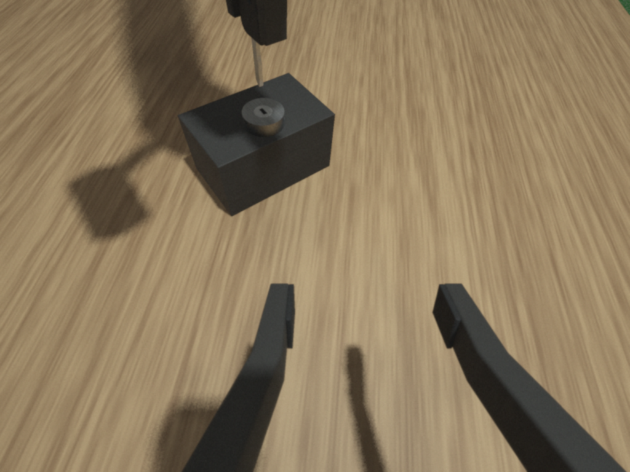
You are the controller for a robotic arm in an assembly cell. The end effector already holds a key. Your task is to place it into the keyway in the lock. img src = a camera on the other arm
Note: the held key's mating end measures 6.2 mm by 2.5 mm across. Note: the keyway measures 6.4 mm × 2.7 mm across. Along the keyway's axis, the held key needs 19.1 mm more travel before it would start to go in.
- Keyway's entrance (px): (263, 111)
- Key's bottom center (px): (260, 85)
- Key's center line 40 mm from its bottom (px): (253, 16)
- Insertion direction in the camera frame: [-0.04, 0.53, 0.84]
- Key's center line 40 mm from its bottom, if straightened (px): (253, 16)
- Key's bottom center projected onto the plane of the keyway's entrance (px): (263, 111)

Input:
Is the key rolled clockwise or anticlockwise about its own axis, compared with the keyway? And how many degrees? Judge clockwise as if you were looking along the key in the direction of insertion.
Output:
Can't tell exactly from this view: probably between 31° clockwise and 8° anticlockwise. I'd look again from closer, or from another side.
